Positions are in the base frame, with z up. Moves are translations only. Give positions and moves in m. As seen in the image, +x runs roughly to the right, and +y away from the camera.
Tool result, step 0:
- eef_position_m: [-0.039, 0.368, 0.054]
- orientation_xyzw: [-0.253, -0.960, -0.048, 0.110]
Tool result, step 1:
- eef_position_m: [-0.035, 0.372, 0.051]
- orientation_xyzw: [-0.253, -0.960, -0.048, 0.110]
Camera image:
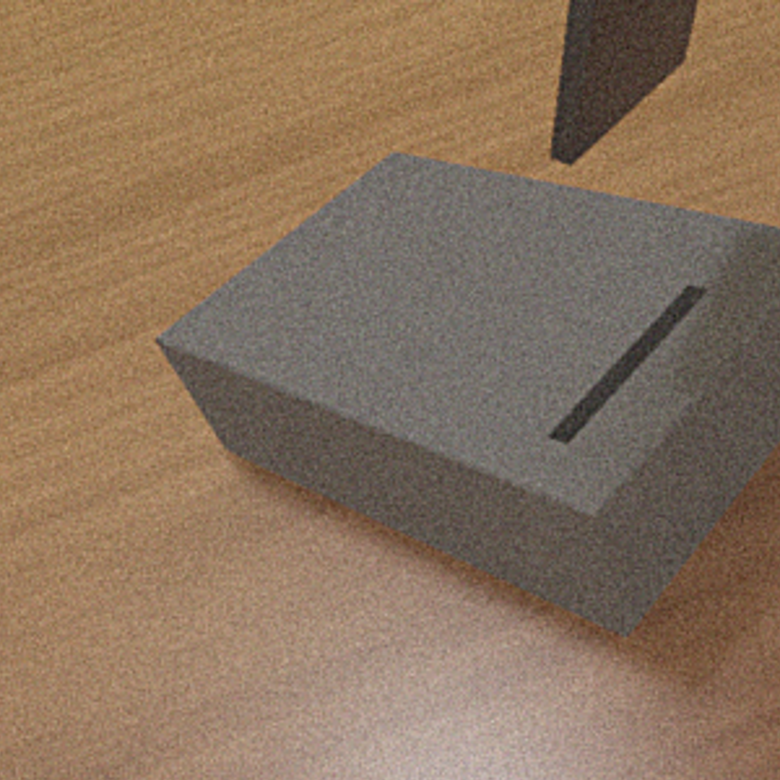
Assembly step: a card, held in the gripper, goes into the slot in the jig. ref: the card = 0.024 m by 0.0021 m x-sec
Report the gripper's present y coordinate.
0.372 m

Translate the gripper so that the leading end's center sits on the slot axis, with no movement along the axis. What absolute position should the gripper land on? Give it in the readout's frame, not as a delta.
[-0.038, 0.358, 0.051]

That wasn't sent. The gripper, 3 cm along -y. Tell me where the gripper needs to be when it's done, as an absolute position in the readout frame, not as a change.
[-0.035, 0.342, 0.051]
